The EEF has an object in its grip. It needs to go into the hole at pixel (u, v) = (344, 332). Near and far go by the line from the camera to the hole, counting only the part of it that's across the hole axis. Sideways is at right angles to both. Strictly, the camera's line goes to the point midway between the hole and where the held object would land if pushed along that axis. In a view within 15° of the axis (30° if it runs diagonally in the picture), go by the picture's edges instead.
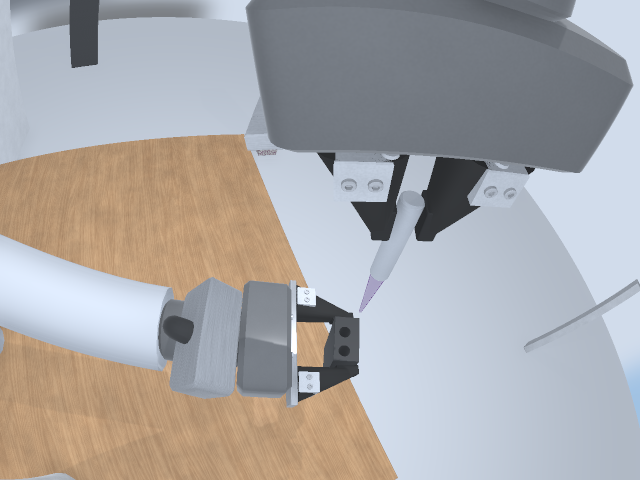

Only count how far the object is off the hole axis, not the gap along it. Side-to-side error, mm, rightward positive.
3.8 mm

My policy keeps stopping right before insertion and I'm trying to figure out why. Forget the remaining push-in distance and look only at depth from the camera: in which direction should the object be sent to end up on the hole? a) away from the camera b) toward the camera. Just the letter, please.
a

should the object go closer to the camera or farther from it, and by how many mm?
farther from the camera, 5.7 mm
